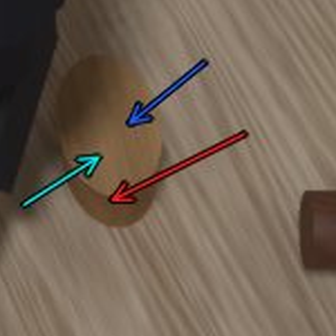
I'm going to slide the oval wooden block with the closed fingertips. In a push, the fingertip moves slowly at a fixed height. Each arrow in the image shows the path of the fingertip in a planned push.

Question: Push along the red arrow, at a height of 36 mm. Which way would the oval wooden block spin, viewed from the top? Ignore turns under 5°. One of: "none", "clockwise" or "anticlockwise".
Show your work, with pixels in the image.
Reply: The push goes from [244, 134] to [112, 199].
In the image, it goes mostly left.
The center of mass is at [108, 142]. Projected to the push's height, it's at [108, 131].
The push's line passes below the center of mass.
Pushing left, below the center of mass, turns it clockwise.
Answer: clockwise
